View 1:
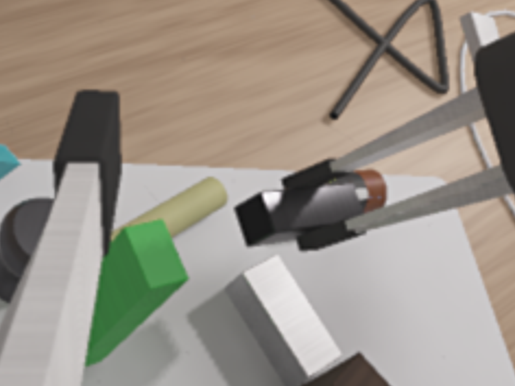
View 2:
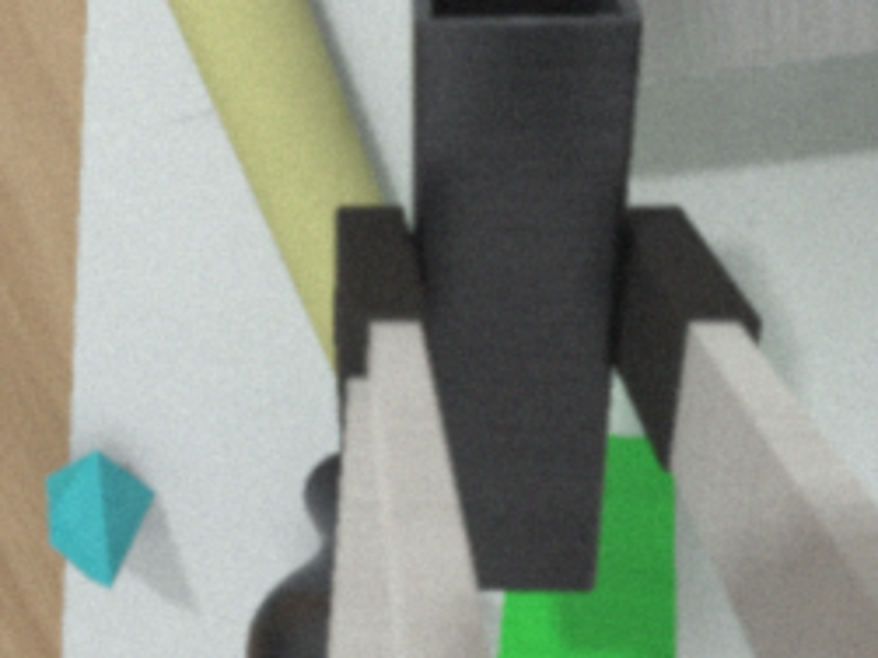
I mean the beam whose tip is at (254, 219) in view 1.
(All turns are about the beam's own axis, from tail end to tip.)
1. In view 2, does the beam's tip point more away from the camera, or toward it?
Away
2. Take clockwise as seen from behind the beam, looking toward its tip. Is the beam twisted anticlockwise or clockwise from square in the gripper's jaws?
Clockwise
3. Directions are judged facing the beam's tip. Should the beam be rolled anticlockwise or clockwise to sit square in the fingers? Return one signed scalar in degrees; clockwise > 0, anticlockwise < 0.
4
